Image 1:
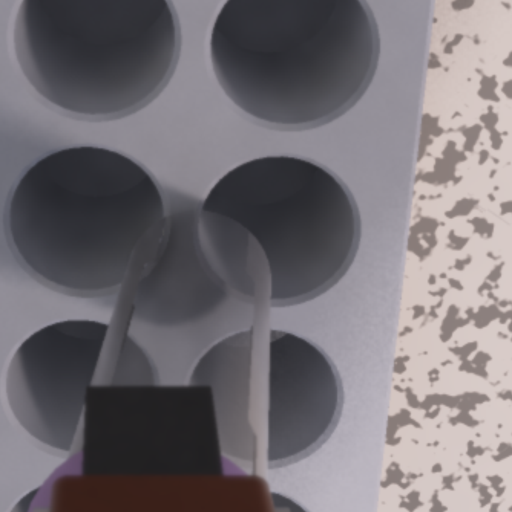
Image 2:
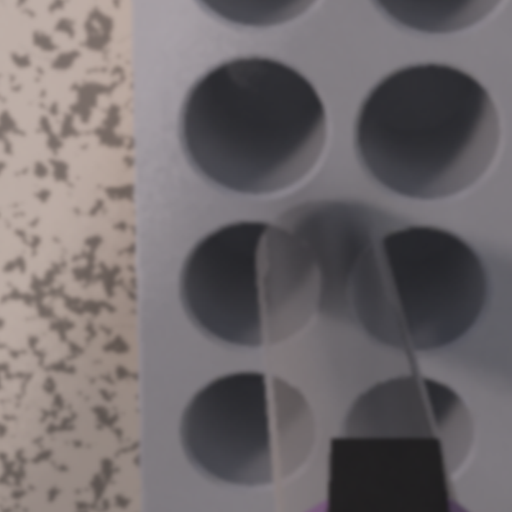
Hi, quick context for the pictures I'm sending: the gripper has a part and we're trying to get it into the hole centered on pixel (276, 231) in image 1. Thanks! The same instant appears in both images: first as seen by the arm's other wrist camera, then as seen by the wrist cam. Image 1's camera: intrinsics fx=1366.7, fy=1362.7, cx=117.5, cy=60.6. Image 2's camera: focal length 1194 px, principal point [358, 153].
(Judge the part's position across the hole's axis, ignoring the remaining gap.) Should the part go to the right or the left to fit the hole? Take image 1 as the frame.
It should go to the right.
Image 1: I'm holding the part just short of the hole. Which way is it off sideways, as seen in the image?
Left.
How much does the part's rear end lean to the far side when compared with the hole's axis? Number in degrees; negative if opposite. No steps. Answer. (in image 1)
-5
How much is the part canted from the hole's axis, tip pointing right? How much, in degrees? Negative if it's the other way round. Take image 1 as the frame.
+5
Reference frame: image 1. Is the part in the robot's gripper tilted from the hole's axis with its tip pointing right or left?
right
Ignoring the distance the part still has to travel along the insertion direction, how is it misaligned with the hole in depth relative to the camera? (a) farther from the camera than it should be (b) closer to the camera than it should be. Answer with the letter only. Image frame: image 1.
a
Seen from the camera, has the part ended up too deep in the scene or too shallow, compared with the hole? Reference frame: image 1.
Too deep
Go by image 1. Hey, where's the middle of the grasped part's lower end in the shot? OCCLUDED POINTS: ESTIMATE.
[198, 277]
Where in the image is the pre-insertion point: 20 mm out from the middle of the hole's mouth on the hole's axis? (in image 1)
[286, 274]
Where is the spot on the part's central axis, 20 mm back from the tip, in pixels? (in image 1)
[192, 315]
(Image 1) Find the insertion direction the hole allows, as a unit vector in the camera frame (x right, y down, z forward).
[0.02, -0.29, 0.96]
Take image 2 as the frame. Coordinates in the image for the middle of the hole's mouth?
[252, 287]
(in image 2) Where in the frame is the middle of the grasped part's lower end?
[320, 256]
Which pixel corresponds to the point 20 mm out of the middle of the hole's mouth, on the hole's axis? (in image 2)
[247, 328]
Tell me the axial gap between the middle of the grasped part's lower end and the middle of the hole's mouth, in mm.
3 mm
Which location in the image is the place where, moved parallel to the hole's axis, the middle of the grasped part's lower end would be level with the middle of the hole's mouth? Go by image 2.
[320, 251]
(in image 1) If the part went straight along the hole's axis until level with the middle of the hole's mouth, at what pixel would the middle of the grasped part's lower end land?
[198, 271]
